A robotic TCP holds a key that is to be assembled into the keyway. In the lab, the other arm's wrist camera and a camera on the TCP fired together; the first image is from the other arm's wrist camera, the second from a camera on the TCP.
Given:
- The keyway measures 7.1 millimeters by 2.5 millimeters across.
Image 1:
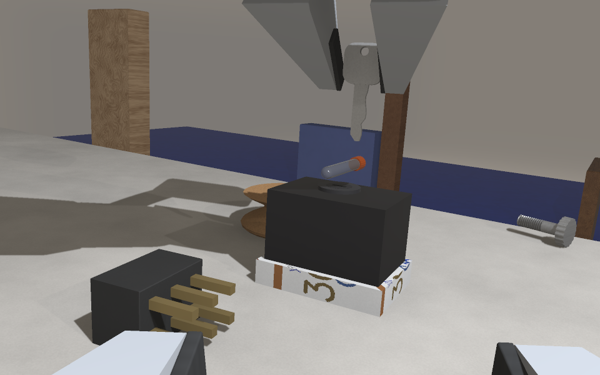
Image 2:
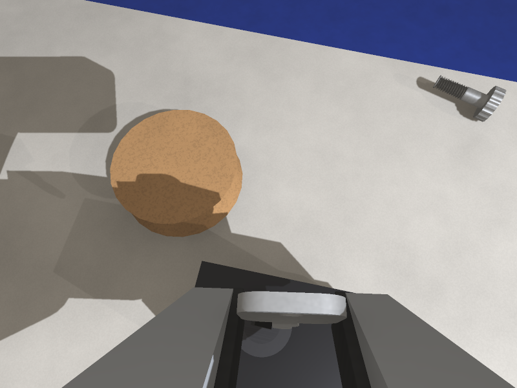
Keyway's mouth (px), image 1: [339, 185]
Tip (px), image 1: [357, 141]
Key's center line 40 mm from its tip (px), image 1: [364, 52]
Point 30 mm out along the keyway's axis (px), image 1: [343, 123]
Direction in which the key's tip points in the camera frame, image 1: [-0.07, 0.99, 0.15]
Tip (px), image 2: [284, 325]
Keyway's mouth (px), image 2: [261, 323]
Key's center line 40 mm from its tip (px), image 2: [291, 305]
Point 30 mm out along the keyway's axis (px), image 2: [258, 322]
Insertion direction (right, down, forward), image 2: [0.04, 0.37, 0.93]
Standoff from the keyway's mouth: 22 mm
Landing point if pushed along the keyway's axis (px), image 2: [282, 325]
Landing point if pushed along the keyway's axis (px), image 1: [353, 187]
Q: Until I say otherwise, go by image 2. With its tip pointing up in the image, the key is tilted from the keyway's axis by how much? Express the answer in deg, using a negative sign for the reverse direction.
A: -4
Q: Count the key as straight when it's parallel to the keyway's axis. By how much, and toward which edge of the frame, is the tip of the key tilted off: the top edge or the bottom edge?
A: 4° toward the bottom edge
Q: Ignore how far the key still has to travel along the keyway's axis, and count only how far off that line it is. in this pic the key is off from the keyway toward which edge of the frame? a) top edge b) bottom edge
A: b
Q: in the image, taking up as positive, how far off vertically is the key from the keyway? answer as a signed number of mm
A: -1 mm
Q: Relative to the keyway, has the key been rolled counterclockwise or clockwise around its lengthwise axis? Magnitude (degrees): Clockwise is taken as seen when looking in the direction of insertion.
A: Counterclockwise, 10°
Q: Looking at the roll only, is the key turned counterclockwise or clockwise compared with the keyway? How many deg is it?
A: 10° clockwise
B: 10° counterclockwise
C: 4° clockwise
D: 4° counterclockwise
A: B
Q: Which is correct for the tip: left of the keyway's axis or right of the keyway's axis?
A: Right
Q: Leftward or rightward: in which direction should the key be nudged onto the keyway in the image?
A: Leftward
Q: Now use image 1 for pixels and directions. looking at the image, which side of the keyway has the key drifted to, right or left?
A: right
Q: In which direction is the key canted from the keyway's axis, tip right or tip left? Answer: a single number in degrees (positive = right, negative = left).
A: 0
